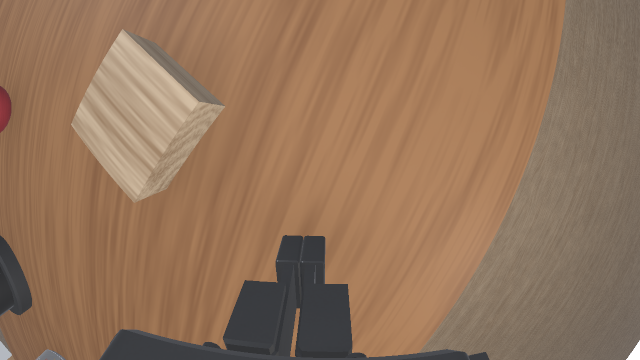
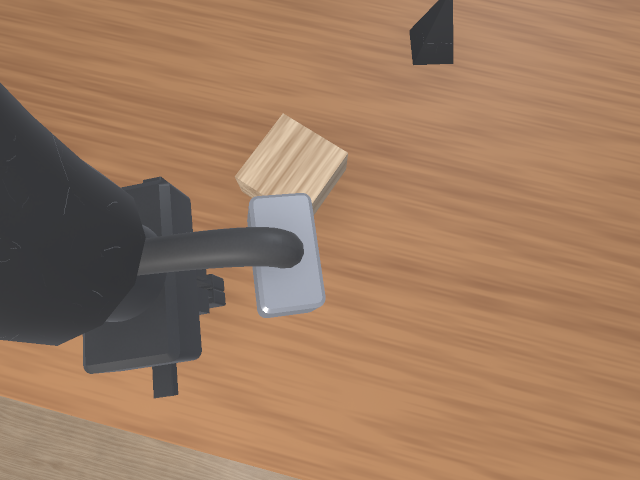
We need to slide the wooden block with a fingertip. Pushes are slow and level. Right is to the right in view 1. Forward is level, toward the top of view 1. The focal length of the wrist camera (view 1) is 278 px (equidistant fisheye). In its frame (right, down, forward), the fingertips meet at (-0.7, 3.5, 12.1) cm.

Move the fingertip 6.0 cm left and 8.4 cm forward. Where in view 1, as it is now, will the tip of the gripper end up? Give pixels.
(172, 75)

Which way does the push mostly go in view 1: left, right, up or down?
up

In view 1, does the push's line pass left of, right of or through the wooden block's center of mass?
Right of it

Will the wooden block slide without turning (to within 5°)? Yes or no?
No

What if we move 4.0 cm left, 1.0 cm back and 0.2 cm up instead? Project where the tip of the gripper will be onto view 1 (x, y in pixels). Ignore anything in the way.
(221, 275)

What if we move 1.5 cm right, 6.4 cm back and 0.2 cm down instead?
(333, 355)
